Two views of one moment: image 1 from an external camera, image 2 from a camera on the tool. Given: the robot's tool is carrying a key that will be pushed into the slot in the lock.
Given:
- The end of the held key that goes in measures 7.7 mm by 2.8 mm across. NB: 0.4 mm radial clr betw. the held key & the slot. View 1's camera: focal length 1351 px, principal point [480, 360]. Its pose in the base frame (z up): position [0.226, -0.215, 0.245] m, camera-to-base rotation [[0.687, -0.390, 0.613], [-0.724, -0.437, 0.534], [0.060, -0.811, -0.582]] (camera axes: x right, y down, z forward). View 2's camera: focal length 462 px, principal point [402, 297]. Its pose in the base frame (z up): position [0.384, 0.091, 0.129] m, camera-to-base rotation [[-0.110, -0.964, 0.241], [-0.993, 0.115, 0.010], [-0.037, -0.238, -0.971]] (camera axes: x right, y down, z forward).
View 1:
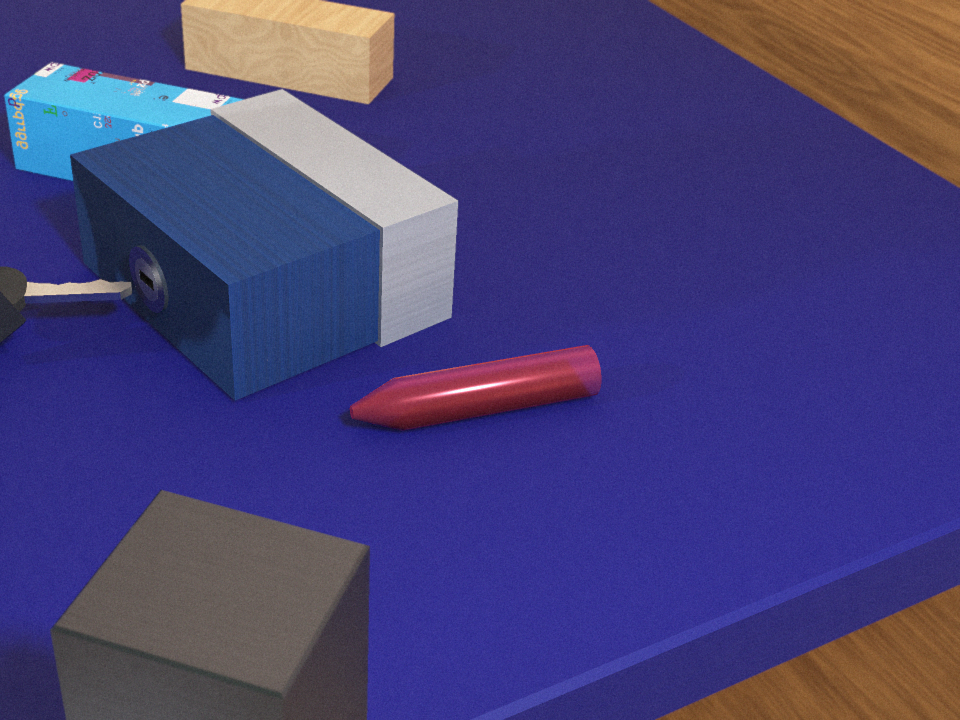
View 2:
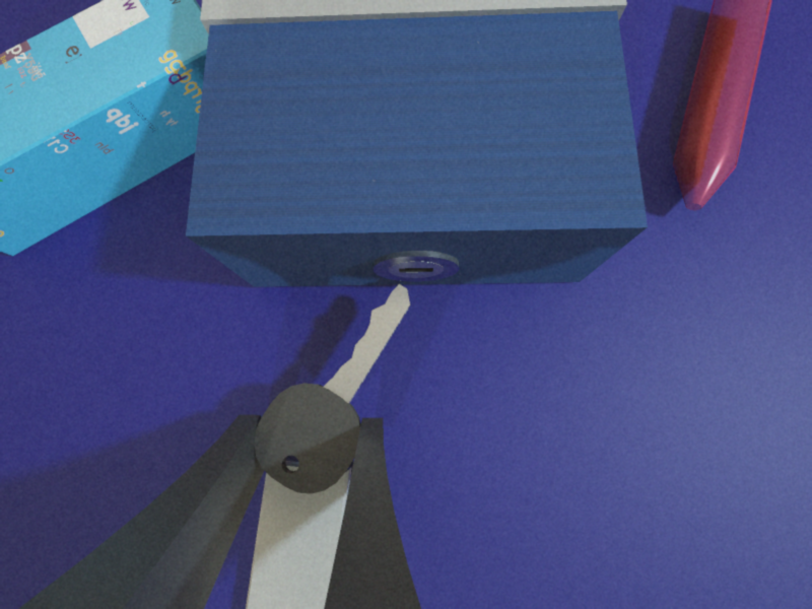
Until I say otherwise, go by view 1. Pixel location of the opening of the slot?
[146, 279]
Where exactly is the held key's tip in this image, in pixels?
[131, 288]
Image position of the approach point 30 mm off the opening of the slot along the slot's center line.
[54, 311]
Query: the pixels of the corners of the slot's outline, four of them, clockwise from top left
[139, 268], [153, 281], [154, 291], [140, 278]
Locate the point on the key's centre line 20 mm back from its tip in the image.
[63, 290]
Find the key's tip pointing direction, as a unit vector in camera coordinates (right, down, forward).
[0.99, -0.05, 0.15]
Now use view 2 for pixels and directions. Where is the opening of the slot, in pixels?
[416, 270]
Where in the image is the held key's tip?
[403, 287]
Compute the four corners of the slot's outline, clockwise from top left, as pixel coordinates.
[398, 268], [433, 267], [433, 271], [399, 272]
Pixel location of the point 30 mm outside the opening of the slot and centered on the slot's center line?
[417, 394]
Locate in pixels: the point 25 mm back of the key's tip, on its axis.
[349, 373]
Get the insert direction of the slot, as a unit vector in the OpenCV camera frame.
[0.00, -0.97, 0.24]
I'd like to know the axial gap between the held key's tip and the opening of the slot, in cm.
0.36
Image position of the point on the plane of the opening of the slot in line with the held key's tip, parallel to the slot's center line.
[403, 274]
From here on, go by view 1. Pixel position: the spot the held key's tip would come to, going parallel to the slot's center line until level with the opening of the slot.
[142, 284]
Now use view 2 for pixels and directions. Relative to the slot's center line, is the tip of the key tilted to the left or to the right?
Right
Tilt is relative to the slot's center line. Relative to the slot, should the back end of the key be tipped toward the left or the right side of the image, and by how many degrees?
Toward the right side, 32.0 degrees
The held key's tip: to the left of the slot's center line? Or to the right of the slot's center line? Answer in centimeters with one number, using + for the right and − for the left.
-0.33
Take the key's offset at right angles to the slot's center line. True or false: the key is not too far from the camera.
False
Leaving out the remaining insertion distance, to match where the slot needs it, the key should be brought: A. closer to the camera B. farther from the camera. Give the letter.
A
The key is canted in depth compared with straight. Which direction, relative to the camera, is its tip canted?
Toward the camera
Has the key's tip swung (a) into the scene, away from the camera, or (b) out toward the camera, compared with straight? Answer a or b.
b
